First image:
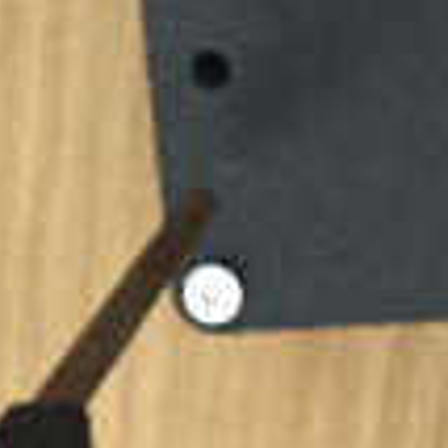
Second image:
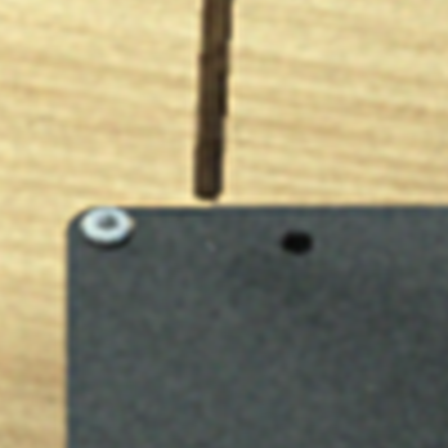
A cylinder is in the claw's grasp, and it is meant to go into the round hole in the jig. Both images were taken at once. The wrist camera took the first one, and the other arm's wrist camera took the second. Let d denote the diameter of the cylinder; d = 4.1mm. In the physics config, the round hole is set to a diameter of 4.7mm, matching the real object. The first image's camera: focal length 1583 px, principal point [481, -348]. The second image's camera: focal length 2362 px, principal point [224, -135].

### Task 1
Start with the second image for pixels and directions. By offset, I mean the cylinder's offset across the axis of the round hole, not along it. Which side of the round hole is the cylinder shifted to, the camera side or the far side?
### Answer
The camera side, 1.2 mm.
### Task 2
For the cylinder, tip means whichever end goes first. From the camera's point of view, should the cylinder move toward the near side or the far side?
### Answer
Toward the far side.
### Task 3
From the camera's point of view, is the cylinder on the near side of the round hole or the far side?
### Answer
The near side.
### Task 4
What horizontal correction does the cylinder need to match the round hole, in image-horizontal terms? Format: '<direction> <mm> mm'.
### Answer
right 12.1 mm
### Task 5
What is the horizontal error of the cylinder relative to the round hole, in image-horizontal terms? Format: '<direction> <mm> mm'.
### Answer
left 12.1 mm
